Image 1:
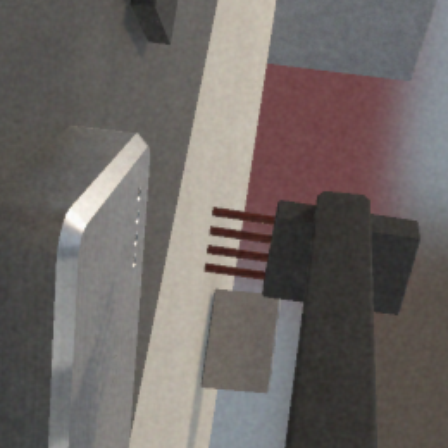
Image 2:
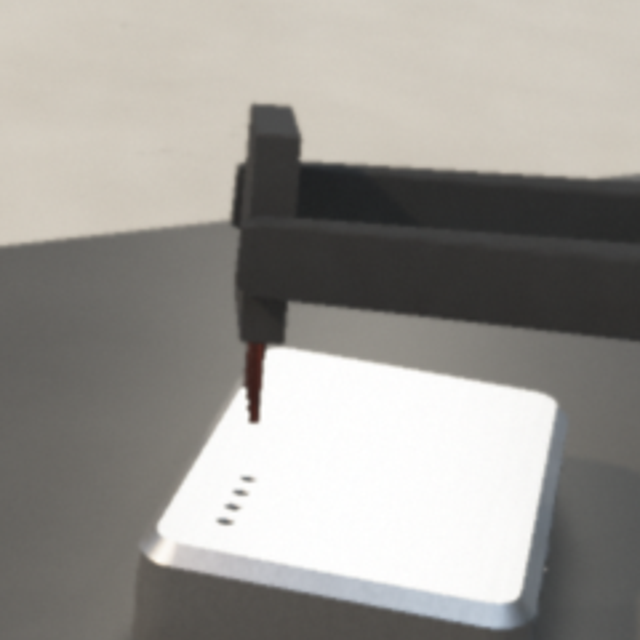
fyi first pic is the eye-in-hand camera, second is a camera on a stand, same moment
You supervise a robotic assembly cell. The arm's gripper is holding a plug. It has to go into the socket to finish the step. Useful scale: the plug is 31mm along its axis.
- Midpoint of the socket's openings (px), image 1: (137, 227)
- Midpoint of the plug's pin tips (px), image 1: (208, 239)
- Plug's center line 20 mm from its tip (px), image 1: (341, 259)
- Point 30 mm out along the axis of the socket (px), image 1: (339, 248)
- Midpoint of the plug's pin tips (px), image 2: (251, 405)
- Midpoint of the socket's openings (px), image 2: (237, 499)
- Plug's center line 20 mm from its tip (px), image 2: (267, 219)
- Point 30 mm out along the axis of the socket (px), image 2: (265, 229)
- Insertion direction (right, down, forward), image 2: [-0.11, 0.96, 0.24]
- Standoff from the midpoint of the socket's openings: 11 mm
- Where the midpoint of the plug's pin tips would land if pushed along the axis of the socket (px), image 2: (241, 497)
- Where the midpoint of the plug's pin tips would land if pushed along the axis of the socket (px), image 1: (136, 232)
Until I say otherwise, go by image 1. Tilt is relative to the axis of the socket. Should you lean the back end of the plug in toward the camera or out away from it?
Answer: toward
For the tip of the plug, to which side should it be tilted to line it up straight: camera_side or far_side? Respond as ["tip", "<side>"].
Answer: ["tip", "far_side"]
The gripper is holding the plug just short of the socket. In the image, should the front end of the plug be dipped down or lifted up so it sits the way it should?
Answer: down
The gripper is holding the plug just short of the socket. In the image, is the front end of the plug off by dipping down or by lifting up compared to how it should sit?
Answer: up
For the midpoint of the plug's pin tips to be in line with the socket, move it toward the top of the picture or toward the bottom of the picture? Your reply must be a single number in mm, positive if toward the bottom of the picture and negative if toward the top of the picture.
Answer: -1
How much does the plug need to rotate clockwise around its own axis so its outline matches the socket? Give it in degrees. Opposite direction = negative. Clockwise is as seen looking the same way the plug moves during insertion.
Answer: 15
